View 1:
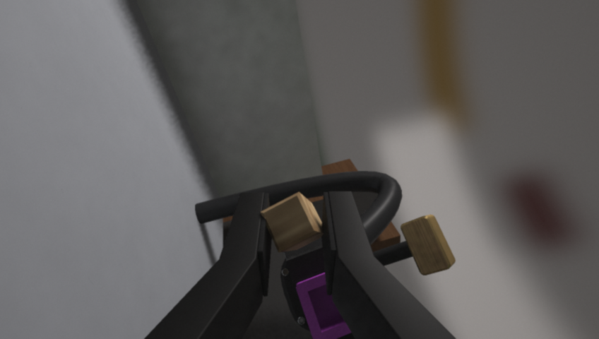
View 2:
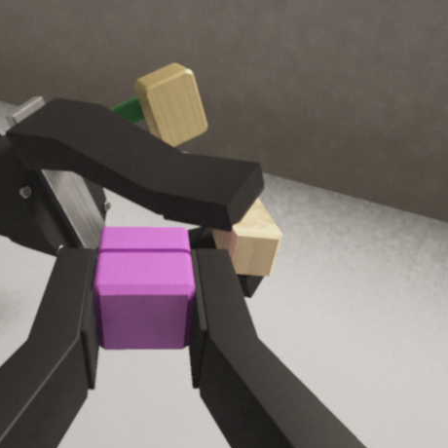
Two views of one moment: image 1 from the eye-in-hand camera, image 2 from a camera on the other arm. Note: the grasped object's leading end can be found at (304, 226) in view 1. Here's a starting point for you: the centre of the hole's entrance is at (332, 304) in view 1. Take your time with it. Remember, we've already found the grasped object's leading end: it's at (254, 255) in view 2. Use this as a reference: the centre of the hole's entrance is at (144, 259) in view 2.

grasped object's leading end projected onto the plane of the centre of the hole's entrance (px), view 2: (255, 259)
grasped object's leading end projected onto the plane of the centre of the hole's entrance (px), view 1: (304, 226)
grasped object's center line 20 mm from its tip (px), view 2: (240, 226)
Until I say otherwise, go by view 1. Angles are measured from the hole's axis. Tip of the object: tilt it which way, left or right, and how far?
11° to the left
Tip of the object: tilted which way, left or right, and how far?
11° to the right
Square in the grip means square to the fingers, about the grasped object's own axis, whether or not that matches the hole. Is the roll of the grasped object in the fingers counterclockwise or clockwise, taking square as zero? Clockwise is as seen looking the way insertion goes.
counterclockwise
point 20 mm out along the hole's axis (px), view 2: (144, 219)
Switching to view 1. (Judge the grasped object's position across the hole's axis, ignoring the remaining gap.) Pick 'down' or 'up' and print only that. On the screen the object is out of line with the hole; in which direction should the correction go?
down
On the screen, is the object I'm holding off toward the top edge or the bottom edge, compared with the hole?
top
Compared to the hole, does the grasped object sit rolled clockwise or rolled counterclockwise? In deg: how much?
counterclockwise, 6°
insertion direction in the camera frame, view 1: [-0.01, 0.30, 0.95]
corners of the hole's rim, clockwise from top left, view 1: (307, 291), (343, 277), (358, 317), (321, 332)
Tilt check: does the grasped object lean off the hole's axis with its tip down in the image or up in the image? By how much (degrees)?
up, 4°
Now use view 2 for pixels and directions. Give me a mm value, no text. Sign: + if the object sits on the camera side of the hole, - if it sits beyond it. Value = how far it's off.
-6.5
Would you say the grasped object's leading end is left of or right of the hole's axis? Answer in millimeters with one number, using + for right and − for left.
32.0
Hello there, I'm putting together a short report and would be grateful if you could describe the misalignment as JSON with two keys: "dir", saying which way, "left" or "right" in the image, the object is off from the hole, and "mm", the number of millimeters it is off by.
{"dir": "right", "mm": 32.0}
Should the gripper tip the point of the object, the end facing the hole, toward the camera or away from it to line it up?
Away from it
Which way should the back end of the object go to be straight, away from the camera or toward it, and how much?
Toward the camera, 11 degrees.
